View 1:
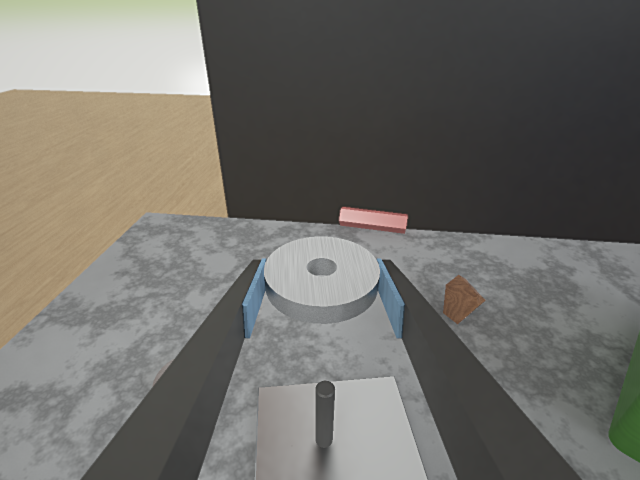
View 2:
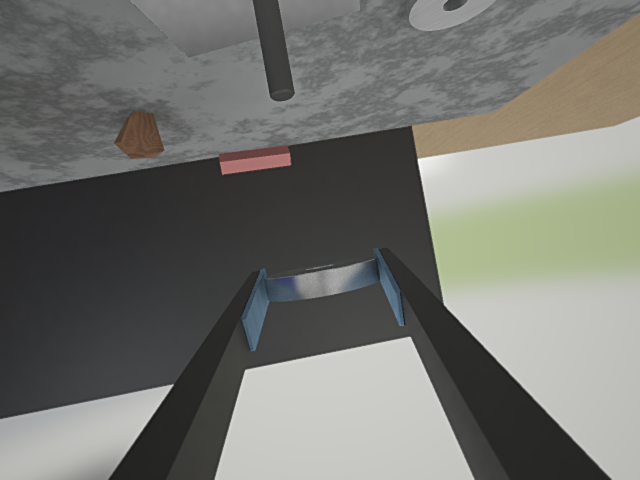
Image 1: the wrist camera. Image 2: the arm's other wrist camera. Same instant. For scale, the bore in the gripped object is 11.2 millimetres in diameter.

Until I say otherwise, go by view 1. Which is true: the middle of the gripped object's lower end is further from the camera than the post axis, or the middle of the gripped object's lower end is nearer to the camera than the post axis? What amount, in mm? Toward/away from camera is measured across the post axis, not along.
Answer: nearer, 2.1 mm
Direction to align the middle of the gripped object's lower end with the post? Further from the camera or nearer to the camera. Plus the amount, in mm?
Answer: further, 2.1 mm
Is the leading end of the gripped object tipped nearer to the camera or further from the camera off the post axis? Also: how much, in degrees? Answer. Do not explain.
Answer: 0 degrees
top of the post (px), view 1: [325, 388]
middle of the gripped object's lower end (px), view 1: [321, 284]
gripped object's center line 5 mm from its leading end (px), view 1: [321, 273]
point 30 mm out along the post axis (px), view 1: [326, 345]
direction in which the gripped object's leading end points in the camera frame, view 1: [0.00, 0.83, 0.55]
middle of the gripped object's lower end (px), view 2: [319, 267]
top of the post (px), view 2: [282, 96]
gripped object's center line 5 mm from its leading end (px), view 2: [322, 280]
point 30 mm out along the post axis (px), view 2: [296, 174]
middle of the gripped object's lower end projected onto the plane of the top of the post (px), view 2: [288, 93]
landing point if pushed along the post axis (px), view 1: [320, 391]
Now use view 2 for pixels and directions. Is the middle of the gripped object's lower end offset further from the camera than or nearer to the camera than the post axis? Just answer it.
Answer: nearer
